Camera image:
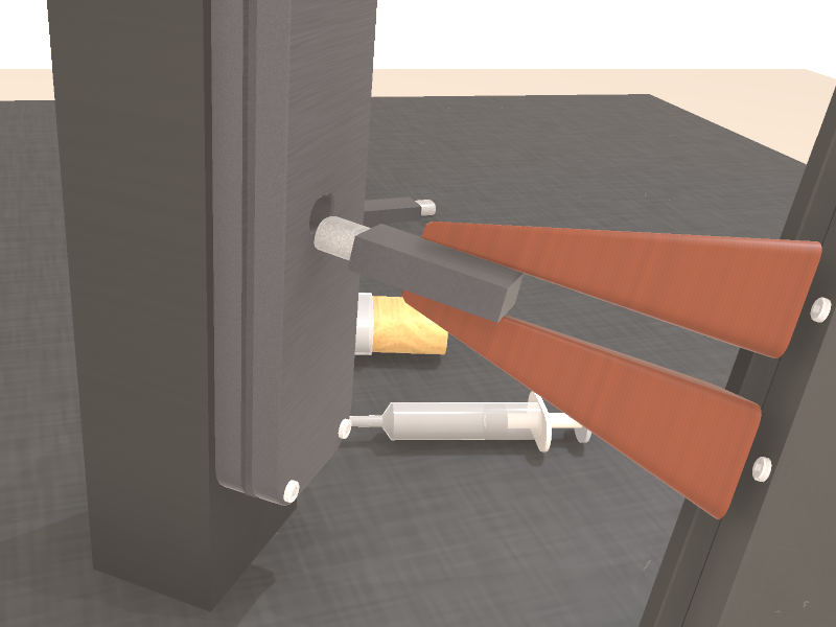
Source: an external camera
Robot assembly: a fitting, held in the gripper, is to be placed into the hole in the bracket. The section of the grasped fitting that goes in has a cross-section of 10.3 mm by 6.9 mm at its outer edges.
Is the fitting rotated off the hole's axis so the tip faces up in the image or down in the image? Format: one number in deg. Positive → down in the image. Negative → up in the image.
-6
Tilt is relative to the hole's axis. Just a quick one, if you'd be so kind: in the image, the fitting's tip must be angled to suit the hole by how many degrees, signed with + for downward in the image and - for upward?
+6°
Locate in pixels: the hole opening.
[322, 214]
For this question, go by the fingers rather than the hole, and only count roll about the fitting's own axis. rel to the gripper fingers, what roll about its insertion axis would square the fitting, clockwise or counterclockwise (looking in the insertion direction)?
clockwise
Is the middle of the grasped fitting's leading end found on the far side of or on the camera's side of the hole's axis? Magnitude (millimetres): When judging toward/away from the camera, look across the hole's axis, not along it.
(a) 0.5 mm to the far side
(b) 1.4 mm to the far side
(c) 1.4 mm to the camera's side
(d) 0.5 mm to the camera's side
b
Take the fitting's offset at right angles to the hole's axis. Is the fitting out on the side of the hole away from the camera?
Yes
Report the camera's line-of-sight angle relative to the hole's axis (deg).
67 deg
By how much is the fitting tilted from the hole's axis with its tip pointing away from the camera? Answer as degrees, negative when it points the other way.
-3
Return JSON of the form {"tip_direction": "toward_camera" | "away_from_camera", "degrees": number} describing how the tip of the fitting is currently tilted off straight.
{"tip_direction": "toward_camera", "degrees": 3}
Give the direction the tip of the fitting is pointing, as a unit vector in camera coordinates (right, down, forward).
[-0.91, -0.33, 0.24]
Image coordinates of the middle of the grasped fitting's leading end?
[324, 231]
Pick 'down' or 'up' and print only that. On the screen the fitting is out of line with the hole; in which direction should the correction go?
up
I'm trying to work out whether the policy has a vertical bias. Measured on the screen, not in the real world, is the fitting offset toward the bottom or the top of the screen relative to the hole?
Bottom
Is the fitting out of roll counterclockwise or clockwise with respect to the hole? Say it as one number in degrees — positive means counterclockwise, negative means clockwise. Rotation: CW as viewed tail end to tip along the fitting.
-8
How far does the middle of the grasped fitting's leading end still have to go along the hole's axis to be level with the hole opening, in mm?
0.8 mm
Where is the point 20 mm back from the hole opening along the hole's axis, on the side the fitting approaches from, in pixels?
[409, 233]
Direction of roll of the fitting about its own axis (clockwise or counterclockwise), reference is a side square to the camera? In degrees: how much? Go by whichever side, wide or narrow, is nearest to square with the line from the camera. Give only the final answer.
counterclockwise, 18 deg
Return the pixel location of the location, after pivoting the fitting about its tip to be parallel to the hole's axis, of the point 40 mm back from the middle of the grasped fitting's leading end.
[503, 272]
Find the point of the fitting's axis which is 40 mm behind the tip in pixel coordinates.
[498, 292]
